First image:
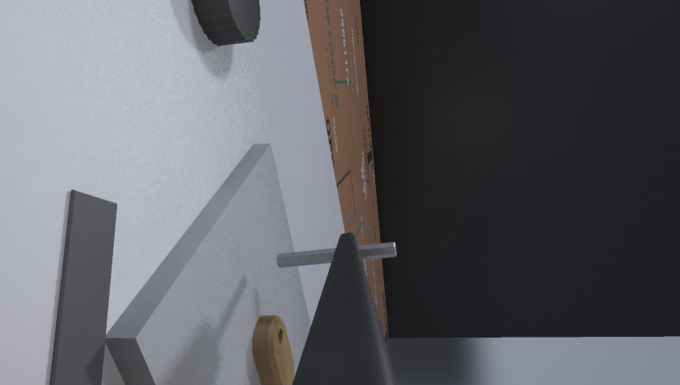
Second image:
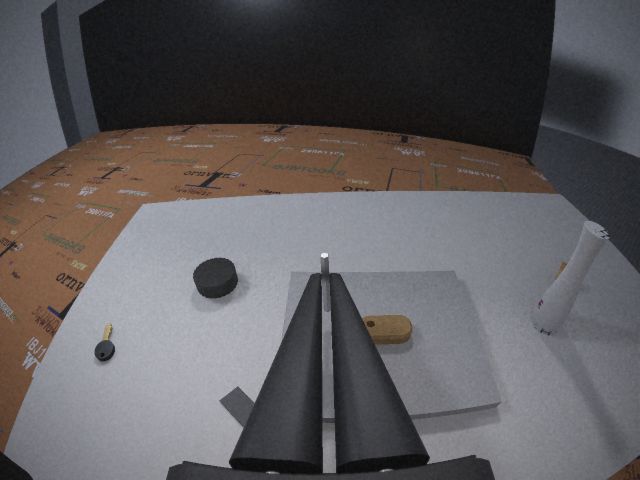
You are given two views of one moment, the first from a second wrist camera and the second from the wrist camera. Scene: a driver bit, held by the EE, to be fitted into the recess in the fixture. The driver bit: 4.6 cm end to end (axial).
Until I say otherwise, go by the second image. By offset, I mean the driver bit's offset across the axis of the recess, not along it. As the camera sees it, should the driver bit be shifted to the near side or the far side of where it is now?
the near side
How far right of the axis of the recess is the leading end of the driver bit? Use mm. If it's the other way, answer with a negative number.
-30
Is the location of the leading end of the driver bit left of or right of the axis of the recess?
left
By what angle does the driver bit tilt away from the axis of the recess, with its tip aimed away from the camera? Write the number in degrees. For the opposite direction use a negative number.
-3
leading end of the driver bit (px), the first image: [278, 260]
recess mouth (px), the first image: [280, 336]
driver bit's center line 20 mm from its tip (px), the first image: [327, 255]
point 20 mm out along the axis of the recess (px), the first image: [329, 335]
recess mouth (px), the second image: [370, 323]
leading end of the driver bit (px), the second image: [327, 309]
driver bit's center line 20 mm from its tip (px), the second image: [326, 288]
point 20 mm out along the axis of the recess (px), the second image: [373, 304]
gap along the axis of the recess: 2 mm
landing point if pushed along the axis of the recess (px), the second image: [327, 311]
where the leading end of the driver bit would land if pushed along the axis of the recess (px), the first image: [272, 261]
